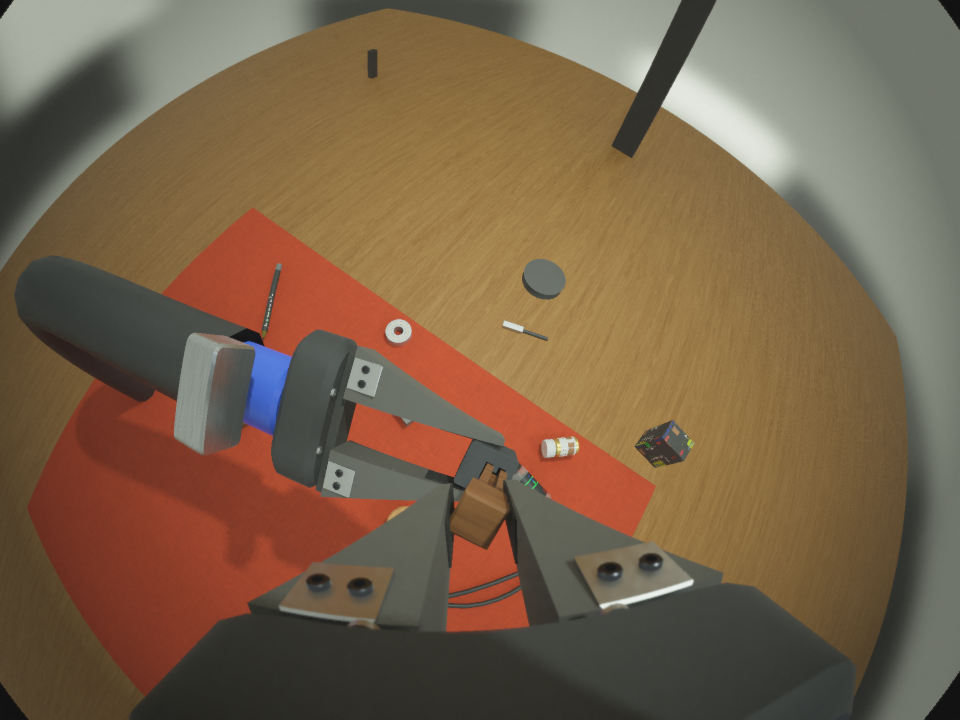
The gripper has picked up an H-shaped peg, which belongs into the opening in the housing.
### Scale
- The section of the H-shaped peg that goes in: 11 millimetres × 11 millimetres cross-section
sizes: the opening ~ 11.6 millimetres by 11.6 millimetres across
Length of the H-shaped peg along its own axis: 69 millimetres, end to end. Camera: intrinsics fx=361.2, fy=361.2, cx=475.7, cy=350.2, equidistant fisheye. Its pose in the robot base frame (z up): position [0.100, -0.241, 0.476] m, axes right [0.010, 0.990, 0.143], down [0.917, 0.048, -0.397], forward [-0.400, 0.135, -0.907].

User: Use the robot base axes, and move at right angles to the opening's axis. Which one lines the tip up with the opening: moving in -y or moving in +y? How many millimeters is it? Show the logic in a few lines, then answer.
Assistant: Move right ≈ -0.6 mm, along [0.03, 0.98, 0.19]
Move down in the image ≈ 2.5 mm, along [0.95, 0.04, -0.32]
y: -0.6 × 0.98 + 2.5 × 0.04 = -0.5 mm
Answer: -y, 0.5 mm
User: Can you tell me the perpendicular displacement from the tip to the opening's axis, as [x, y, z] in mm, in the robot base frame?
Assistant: [2.4, -0.5, -0.9]
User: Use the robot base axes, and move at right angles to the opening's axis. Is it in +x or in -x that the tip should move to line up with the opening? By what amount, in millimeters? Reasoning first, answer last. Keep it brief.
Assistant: Move right ≈ -0.6 mm, along [0.03, 0.98, 0.19]
Move down in the image ≈ 2.5 mm, along [0.95, 0.04, -0.32]
x: -0.6 × 0.03 + 2.5 × 0.95 = 2.4 mm
Answer: +x, 2.4 mm
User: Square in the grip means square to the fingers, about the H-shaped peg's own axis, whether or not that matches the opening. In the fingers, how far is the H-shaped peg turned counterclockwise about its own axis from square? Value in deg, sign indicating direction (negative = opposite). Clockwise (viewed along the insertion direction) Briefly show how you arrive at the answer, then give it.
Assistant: Across its tip, its midline runs from (482, 472) to (502, 482)
Square in the fingers, that would run from (481, 478) to (503, 477)
So it's rolled about 30° clockwise
Answer: -30
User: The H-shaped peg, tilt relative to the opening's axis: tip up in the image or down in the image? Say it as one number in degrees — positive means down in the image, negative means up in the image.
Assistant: 3
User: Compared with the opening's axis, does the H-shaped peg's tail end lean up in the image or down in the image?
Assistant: up
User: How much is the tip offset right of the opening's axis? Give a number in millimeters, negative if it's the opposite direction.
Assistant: 0.6
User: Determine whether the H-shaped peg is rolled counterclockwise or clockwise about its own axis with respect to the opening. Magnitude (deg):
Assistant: clockwise, 1°
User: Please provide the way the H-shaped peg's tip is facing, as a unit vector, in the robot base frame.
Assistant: [-0.26, 0.26, -0.93]
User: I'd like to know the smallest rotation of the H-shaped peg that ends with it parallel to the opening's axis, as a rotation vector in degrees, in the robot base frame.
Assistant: [-4, 3, 2]
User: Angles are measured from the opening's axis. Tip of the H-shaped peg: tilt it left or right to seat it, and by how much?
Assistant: Left by 4°
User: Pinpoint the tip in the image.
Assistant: (492, 477)
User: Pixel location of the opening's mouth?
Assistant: (491, 475)
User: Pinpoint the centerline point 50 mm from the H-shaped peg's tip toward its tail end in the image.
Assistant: (482, 505)
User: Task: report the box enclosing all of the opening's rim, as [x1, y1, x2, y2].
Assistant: [477, 462, 505, 488]
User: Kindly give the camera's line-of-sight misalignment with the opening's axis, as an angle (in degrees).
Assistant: 15°
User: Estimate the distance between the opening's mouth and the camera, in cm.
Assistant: 19.6 cm
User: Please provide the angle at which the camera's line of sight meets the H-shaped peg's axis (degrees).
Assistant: 13°
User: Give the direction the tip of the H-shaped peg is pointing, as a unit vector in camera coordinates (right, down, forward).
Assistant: [0.12, 0.14, 0.98]
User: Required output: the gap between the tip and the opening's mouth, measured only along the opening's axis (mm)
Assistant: 13.6 mm
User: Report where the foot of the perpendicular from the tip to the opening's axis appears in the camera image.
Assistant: (491, 482)
